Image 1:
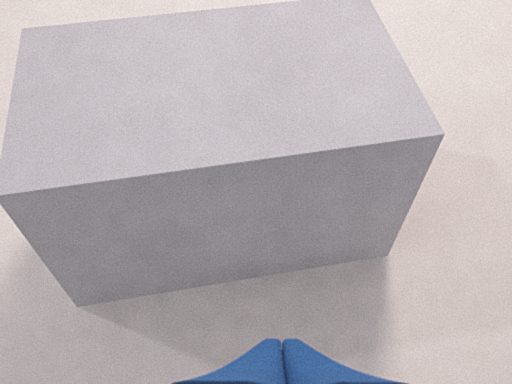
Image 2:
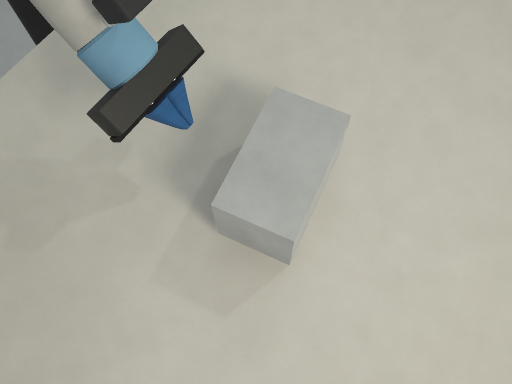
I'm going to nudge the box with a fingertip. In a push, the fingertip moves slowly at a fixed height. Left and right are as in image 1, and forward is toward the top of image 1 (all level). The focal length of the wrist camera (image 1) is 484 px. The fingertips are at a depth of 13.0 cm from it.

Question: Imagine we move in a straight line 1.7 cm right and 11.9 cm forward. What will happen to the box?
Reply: It slides, and turns counterclockwise by about 30° (seen from above).
